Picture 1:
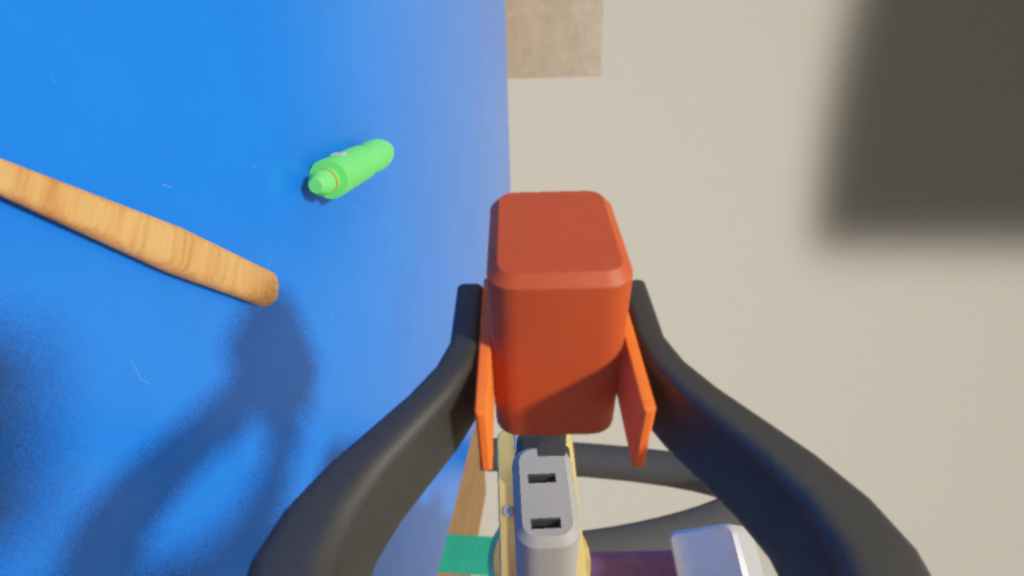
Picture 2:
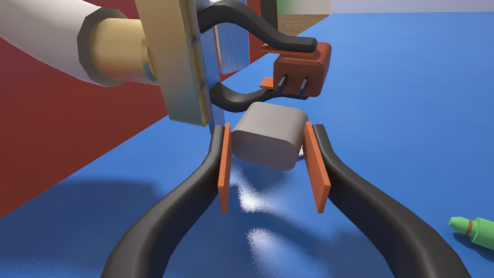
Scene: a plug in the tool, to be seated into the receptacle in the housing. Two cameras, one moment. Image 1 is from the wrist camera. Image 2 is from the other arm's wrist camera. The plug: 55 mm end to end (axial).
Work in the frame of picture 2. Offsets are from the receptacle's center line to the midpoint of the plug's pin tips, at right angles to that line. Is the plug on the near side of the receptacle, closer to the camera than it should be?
Yes

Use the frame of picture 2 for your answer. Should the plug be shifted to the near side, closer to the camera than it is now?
No

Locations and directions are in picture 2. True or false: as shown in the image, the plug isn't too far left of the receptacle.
True
